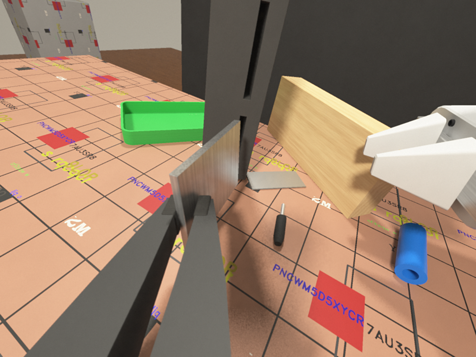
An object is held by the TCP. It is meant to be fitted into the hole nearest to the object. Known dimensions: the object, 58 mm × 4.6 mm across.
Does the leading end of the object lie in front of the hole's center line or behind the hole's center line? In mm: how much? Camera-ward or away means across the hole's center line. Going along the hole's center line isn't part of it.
6.3 mm in front
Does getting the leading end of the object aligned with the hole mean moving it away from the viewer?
yes
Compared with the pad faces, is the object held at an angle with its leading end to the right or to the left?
right
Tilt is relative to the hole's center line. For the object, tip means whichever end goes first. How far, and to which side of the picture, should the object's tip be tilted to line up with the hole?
21° to the left
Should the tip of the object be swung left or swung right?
It should be swung left.
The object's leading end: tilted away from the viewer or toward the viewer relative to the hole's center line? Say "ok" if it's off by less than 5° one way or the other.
ok
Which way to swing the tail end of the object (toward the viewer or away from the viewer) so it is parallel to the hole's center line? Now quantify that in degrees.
4° away
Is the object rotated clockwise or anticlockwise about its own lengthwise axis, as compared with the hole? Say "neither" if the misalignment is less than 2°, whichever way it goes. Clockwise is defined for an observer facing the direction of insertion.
anticlockwise
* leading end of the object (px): x=236, y=155
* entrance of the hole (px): x=237, y=146
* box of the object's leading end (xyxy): [233, 119, 240, 183]
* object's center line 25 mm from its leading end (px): x=223, y=170
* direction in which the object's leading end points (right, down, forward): [0.37, -0.54, 0.76]
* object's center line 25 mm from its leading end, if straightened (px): x=235, y=174
